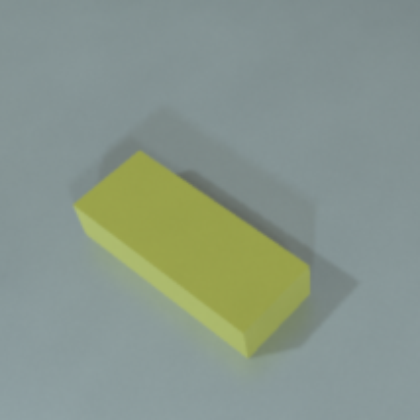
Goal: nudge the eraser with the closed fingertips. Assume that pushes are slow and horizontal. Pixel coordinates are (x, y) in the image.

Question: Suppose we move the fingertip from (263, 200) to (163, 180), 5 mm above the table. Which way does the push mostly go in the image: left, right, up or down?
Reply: left

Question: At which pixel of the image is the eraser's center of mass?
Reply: (191, 248)

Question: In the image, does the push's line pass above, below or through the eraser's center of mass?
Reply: Above it

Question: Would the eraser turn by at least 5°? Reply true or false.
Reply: true
